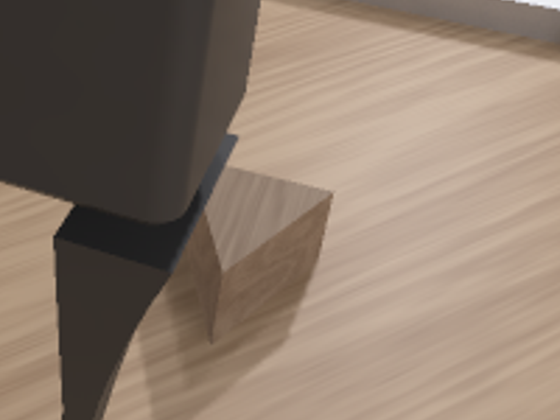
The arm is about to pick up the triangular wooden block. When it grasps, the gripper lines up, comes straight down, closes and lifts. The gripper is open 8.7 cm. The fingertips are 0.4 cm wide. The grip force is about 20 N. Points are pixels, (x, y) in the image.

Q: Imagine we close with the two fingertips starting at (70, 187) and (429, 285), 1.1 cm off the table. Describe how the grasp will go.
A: It's held firmly, and lifts cleanly.
